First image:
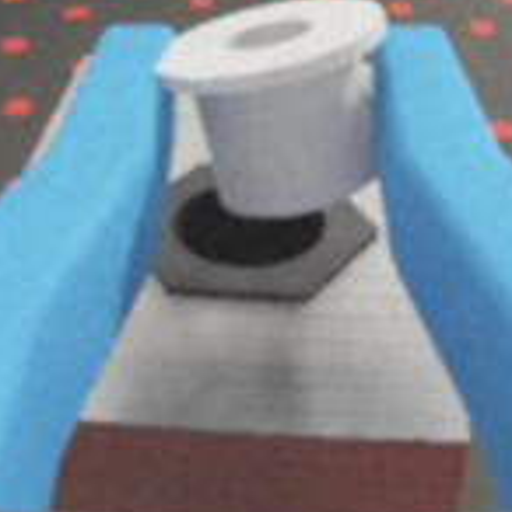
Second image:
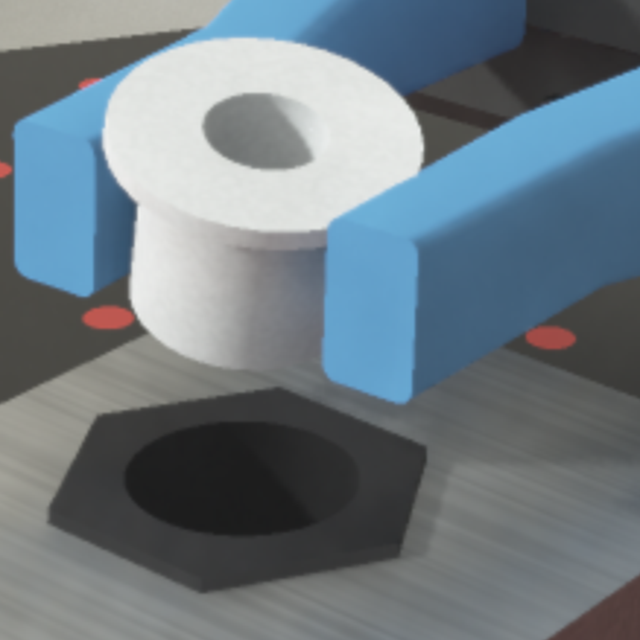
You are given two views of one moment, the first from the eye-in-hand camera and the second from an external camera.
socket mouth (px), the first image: (249, 222)
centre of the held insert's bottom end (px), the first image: (301, 178)
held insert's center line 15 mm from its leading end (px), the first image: (274, 65)
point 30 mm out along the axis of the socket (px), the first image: (246, 21)
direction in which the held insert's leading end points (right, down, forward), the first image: [0.22, 0.95, 0.24]
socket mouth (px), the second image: (242, 476)
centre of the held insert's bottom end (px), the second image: (243, 294)
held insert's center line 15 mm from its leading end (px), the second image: (261, 165)
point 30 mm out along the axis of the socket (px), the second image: (250, 168)
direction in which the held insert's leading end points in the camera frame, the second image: [-0.18, 0.80, 0.57]
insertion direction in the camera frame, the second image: [-0.07, 0.93, 0.36]
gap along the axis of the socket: 12.7 mm
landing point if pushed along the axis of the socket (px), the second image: (240, 418)
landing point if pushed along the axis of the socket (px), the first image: (299, 260)
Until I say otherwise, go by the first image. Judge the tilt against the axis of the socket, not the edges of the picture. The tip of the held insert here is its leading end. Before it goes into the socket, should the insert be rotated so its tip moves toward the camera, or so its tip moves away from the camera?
It should be rotated so its tip moves away from the camera.
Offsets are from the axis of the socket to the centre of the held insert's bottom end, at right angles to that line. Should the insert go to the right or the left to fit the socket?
It should go to the left.
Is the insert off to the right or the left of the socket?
It's off to the right.
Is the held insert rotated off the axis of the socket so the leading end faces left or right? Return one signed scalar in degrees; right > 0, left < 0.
13
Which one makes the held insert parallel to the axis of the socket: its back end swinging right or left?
right
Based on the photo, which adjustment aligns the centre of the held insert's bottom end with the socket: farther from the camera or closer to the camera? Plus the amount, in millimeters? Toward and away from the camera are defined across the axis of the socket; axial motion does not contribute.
farther, 8.7 mm
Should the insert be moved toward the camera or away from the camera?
away from the camera
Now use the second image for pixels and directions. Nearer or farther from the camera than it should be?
farther
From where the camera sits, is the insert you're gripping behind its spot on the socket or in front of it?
Behind
